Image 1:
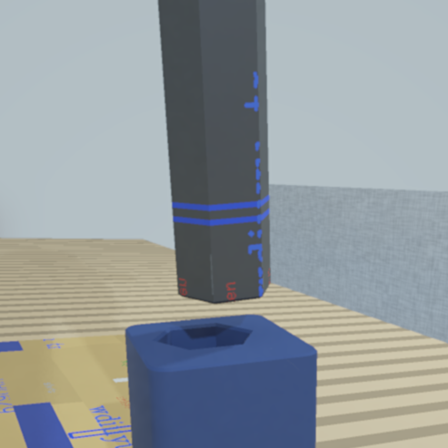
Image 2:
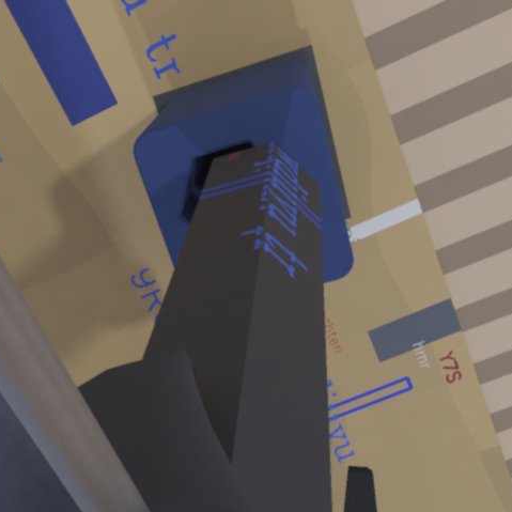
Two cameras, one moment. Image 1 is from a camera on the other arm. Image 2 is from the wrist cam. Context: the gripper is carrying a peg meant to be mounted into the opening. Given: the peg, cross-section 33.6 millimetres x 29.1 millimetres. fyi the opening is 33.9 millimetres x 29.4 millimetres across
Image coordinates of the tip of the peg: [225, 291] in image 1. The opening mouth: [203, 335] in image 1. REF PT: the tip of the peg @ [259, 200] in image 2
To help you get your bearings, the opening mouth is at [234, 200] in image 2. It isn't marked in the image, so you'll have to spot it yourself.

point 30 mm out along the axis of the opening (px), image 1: [201, 248]
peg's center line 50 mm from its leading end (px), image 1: [218, 141]
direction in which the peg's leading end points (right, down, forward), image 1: [0.04, 0.95, 0.32]
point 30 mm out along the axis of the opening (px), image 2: [227, 232]
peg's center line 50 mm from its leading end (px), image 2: [246, 281]
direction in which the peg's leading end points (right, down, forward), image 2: [0.07, -0.56, 0.82]
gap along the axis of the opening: 14.5 mm
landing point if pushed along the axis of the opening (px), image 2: [261, 186]
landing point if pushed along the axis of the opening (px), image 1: [226, 331]
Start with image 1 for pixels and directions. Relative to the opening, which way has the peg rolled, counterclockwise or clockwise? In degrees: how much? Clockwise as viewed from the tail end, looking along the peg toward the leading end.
0°
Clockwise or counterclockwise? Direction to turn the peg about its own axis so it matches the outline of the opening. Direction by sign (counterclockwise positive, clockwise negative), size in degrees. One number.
0
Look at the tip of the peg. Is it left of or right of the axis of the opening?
right
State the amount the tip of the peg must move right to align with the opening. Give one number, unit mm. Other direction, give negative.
-7.8
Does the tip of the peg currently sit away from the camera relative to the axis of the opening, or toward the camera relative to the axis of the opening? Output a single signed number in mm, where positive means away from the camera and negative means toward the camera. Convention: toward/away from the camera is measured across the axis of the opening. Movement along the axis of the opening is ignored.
3.9
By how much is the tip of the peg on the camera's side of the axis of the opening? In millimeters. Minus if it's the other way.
-3.9
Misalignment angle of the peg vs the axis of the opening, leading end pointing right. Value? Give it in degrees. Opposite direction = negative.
1
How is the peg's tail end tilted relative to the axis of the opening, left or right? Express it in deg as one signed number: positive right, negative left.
-1
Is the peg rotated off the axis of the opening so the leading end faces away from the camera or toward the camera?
away
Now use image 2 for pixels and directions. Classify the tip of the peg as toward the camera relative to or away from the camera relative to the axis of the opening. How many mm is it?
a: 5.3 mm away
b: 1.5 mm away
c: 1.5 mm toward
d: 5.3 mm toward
d
